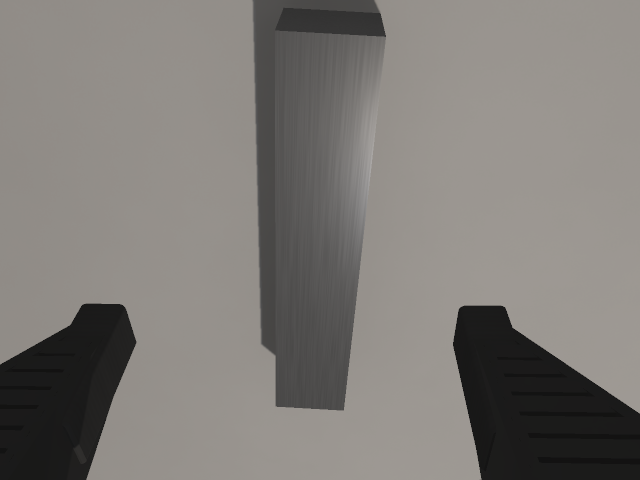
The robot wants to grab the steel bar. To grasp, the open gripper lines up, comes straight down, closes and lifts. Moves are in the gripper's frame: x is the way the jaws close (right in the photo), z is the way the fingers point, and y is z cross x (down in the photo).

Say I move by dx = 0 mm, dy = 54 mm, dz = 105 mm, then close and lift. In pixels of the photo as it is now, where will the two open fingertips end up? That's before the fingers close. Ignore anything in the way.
(243, 238) and (395, 238)

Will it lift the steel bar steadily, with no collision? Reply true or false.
true

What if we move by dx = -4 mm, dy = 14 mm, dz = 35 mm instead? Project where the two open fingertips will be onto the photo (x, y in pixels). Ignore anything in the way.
(170, 267) and (409, 267)

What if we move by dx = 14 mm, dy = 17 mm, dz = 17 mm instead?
(228, 325) and (493, 326)

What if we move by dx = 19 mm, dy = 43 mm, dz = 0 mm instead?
(249, 454) and (514, 459)
